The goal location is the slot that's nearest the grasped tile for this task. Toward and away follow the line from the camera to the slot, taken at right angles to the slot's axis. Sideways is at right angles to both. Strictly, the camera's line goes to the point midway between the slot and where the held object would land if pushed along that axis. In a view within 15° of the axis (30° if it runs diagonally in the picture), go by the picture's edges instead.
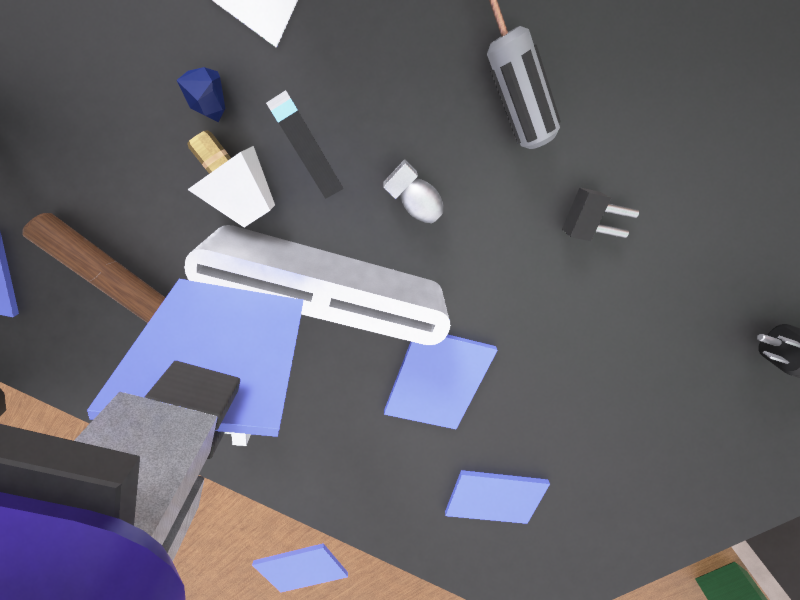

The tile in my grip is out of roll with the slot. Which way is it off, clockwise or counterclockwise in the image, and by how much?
Counterclockwise, by 2.2°.
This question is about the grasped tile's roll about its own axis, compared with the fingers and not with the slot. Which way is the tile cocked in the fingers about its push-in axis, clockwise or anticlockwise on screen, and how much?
anticlockwise, 5.7°
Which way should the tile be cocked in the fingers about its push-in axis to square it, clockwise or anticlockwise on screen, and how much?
clockwise, 5.7°
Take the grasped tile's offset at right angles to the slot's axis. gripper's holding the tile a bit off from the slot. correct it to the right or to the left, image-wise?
to the right
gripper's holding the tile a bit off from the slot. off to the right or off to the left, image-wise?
to the left
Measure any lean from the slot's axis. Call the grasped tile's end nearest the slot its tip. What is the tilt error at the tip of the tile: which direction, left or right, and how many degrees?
Left, 6.6°
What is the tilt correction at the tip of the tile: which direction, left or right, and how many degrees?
Right, 6.6°
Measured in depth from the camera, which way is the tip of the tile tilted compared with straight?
Toward the camera
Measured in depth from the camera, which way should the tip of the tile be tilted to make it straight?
Away from the camera
